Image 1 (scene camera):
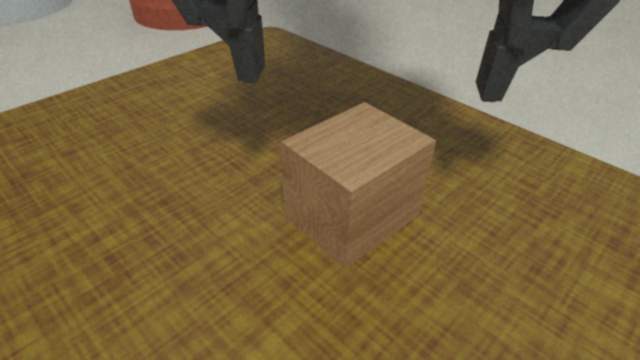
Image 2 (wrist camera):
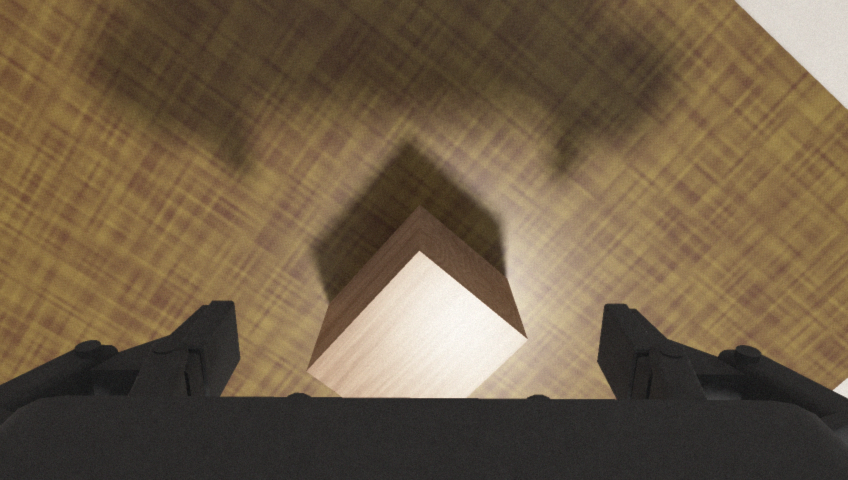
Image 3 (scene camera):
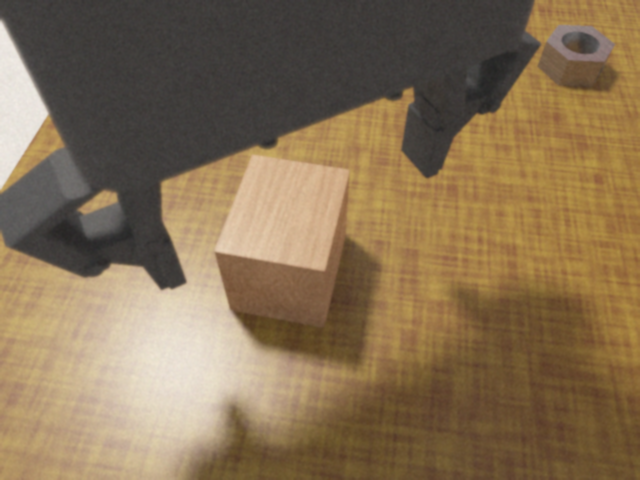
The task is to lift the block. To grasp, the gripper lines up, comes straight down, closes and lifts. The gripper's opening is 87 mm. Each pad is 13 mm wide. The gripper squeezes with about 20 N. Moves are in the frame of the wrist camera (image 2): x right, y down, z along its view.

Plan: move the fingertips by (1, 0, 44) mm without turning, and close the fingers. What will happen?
It's held firmly, and lifts cleanly.
